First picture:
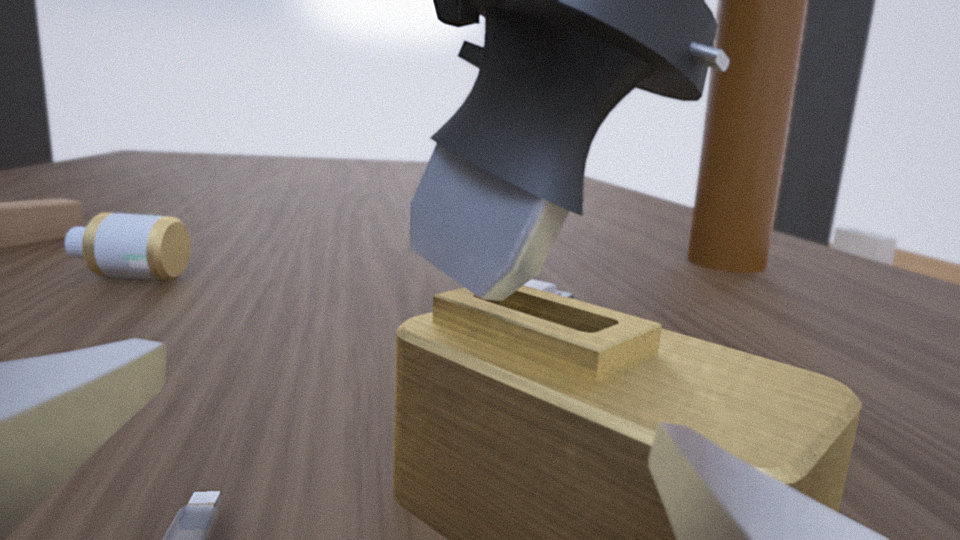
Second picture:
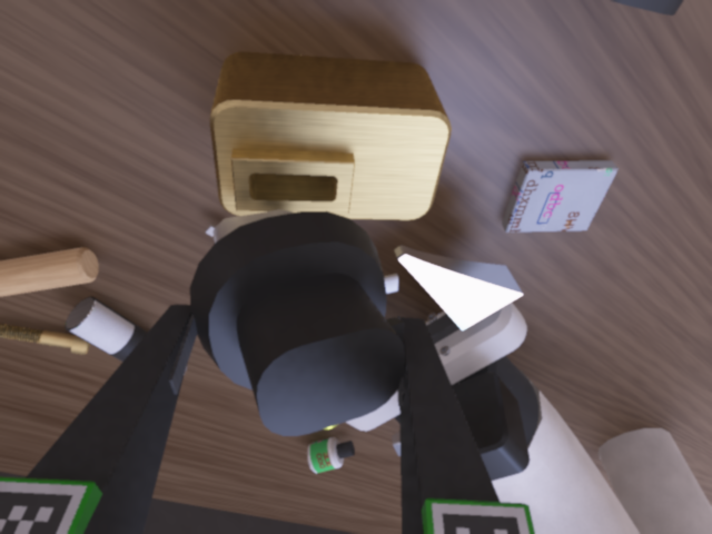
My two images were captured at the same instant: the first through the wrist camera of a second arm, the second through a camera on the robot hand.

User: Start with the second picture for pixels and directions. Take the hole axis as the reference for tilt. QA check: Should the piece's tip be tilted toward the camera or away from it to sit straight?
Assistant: The tip should be tilted 16° toward the camera.

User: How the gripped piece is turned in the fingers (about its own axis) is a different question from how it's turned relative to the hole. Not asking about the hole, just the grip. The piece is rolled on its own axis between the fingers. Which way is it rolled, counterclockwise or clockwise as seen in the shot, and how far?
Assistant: Counterclockwise, 4°

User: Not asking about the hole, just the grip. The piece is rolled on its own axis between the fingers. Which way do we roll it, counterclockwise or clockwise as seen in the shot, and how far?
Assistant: Clockwise, 4°

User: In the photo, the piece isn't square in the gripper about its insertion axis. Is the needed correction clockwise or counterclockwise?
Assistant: Clockwise

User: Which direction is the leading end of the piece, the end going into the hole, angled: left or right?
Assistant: left

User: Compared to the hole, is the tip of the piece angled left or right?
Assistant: Left.

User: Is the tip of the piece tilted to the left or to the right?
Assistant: The tip is tilted to the left.

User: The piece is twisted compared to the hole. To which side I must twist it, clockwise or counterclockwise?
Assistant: Clockwise

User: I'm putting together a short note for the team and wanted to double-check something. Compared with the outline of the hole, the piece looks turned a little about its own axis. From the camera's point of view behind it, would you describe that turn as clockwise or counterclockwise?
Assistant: Counterclockwise

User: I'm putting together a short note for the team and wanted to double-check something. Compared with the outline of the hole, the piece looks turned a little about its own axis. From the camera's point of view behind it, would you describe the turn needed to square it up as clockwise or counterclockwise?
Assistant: Clockwise

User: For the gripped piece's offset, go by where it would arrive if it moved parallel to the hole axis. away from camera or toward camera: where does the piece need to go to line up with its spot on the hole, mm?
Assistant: toward camera, 12.2 mm

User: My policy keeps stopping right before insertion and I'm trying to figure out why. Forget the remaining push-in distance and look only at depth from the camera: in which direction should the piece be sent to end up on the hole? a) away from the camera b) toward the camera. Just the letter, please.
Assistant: b

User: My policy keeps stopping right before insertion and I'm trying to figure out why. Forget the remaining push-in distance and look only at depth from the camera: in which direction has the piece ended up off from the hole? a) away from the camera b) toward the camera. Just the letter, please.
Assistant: a

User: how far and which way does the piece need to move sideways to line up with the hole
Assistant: 13.0 mm right

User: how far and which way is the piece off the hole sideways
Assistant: 13.0 mm left

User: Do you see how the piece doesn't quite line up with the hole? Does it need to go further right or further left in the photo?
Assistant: It needs to go further right.
